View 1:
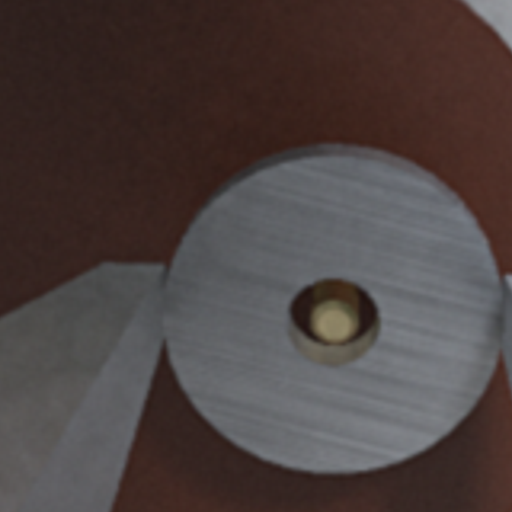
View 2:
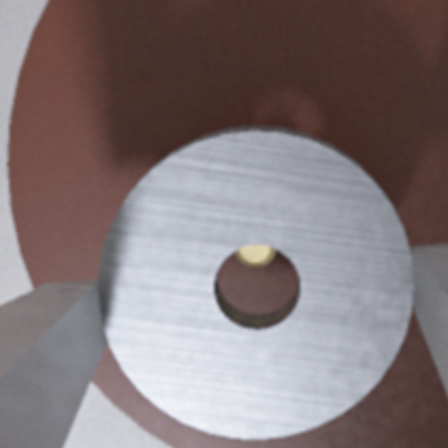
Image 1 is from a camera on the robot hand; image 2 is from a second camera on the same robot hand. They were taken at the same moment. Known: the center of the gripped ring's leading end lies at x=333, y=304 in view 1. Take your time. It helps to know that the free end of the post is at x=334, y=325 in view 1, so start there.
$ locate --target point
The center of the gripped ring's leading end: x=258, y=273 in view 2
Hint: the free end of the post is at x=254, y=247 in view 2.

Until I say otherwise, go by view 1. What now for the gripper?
Move the gripped ring 4 mm away from the camera. Then guide it straight on.

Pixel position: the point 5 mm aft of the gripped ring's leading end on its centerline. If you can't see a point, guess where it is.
x=333, y=317

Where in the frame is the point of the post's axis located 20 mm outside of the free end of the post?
x=333, y=386

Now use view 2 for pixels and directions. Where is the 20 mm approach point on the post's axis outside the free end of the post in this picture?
x=250, y=287

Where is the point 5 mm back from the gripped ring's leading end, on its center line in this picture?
x=257, y=283

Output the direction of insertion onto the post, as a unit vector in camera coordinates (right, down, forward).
[-0.04, -0.09, 0.99]

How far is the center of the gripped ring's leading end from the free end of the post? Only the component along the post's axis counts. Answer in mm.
1 mm

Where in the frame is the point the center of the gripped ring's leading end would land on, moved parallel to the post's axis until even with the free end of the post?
x=258, y=271

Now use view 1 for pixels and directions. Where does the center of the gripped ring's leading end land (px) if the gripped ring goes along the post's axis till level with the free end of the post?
x=333, y=300
